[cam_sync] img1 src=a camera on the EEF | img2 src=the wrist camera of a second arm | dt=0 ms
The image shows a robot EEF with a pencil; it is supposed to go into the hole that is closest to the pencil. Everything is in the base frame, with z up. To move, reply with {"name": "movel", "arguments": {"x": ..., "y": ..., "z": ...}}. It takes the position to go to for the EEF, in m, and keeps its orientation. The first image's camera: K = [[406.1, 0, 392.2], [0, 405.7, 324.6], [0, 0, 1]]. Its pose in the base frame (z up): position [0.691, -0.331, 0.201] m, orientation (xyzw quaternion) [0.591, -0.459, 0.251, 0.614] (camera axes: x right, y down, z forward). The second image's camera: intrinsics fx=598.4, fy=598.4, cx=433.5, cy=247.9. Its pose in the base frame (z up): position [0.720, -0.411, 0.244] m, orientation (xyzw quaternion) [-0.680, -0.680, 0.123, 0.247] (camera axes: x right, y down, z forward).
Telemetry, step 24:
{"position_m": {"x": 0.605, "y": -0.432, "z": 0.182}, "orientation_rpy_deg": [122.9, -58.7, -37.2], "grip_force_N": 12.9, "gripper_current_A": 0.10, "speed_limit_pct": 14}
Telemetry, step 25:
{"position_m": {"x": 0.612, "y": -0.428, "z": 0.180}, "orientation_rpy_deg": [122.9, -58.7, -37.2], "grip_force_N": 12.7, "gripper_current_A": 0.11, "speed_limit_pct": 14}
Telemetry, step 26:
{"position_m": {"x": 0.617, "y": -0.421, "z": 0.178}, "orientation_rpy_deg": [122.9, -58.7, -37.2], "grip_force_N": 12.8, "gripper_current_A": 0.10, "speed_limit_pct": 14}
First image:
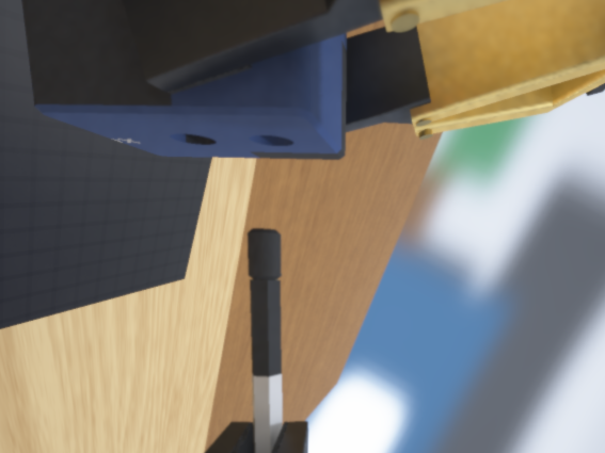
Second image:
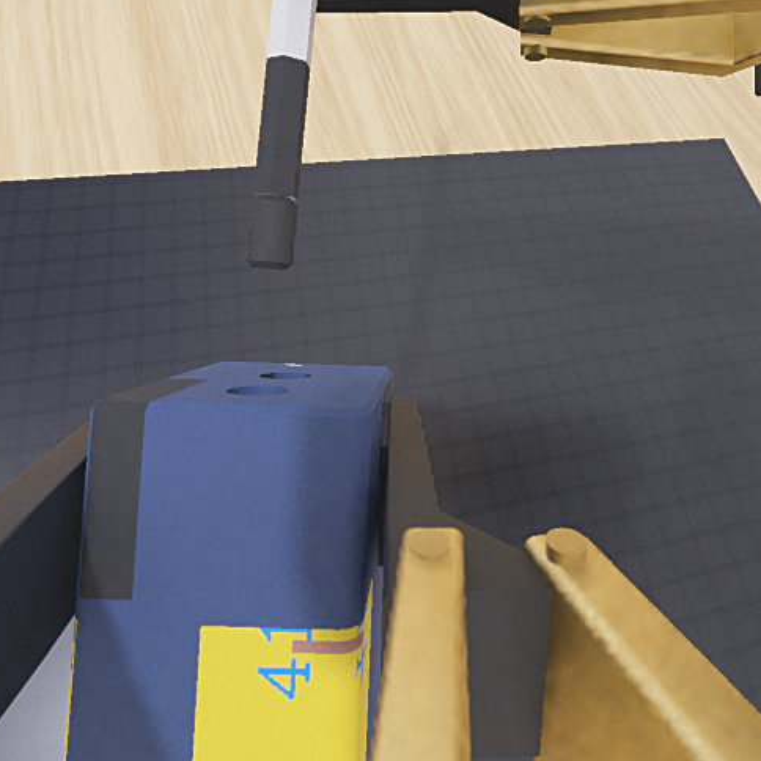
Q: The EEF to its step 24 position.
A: {"name": "movel", "arguments": {"x": 0.605, "y": -0.432, "z": 0.182}}
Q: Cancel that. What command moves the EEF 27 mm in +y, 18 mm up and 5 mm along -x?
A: {"name": "movel", "arguments": {"x": 0.612, "y": -0.394, "z": 0.196}}
